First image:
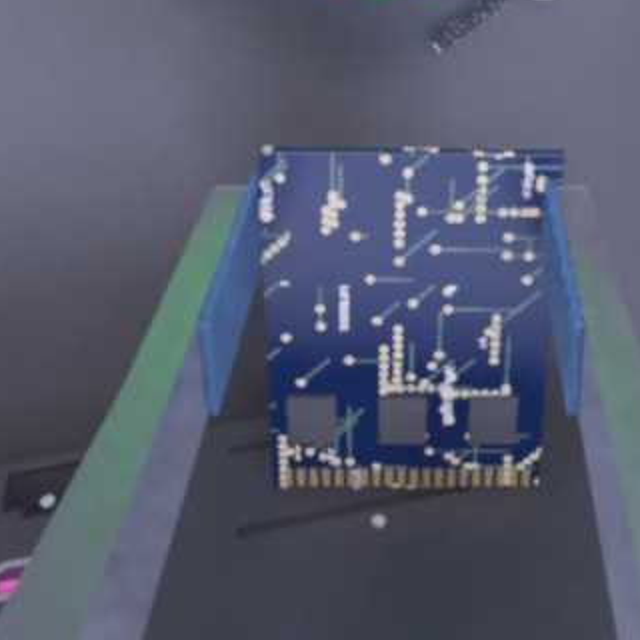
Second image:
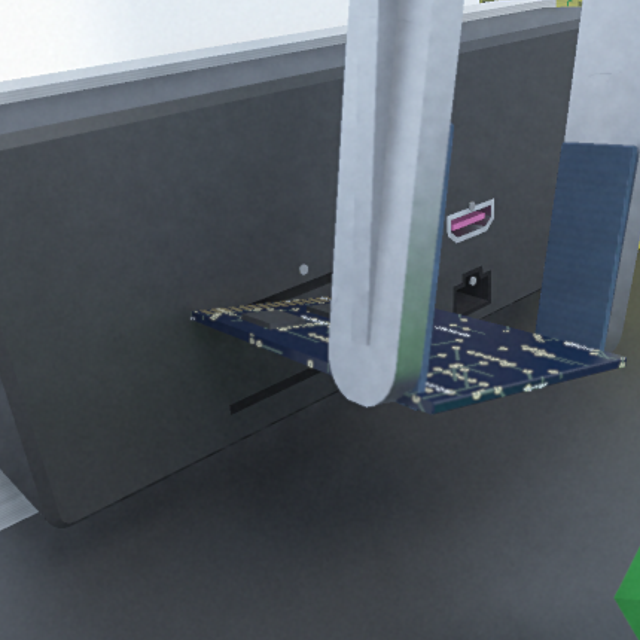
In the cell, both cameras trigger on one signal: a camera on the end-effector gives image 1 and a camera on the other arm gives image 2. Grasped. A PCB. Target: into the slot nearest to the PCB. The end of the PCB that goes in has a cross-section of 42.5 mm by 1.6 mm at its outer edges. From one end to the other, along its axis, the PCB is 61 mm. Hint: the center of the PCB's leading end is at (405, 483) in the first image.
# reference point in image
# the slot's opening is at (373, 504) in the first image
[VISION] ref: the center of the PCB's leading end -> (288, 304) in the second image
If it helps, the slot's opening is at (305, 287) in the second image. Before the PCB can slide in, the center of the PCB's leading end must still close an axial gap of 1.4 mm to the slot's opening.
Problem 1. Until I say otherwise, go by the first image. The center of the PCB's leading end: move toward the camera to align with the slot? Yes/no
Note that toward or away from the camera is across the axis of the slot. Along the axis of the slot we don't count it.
yes
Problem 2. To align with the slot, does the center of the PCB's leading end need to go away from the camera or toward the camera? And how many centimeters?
0.2 cm toward
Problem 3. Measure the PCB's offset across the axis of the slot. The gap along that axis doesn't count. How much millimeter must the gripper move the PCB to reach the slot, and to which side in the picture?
5 mm to the left
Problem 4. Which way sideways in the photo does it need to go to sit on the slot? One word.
left
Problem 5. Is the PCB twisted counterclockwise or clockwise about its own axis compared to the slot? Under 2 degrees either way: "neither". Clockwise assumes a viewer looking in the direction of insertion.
clockwise
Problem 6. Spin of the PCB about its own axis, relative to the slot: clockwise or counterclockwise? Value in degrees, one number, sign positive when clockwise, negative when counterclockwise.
13
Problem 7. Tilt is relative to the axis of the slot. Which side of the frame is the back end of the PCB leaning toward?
Right
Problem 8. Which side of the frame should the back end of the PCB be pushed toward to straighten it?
Left
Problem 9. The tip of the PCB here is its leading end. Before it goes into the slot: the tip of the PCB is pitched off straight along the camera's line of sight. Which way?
Away from the lens
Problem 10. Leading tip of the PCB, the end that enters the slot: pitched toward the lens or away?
Away
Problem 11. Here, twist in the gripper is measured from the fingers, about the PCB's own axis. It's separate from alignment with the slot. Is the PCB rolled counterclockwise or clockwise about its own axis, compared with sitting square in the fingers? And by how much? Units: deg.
2 degrees counterclockwise
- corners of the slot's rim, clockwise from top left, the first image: (236, 527), (499, 472), (504, 481), (237, 538)
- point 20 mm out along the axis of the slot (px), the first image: (369, 398)
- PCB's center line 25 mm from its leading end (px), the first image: (408, 358)
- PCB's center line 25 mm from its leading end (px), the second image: (371, 330)
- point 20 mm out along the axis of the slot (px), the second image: (373, 312)
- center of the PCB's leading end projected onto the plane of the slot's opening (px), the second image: (283, 302)
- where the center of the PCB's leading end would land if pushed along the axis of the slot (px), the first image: (406, 490)
